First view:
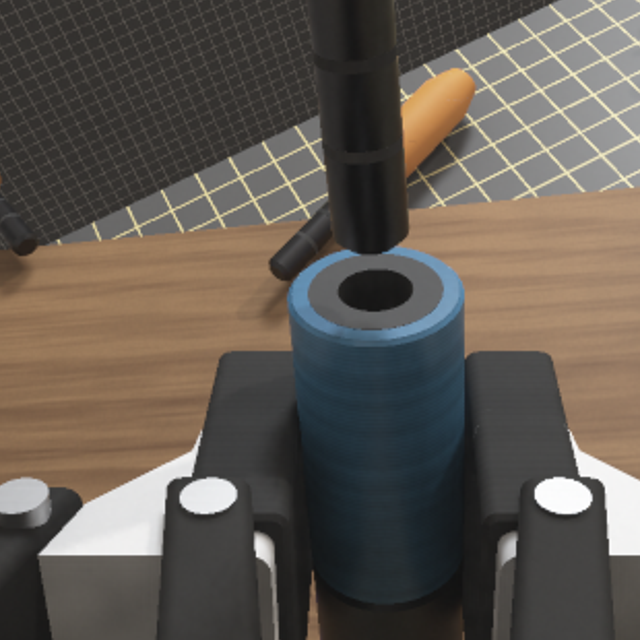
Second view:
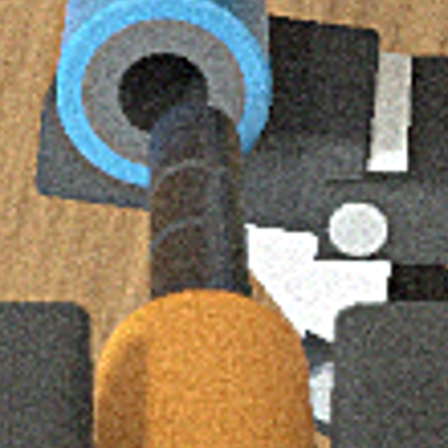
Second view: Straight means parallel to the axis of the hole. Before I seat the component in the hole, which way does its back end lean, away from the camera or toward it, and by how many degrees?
Away from the camera, by 2 degrees.
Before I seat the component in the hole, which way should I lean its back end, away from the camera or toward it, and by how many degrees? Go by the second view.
Toward the camera, by 2 degrees.
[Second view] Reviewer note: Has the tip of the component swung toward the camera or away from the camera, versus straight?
The tip has swung 2° toward the camera.
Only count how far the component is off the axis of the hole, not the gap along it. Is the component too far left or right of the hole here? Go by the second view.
right
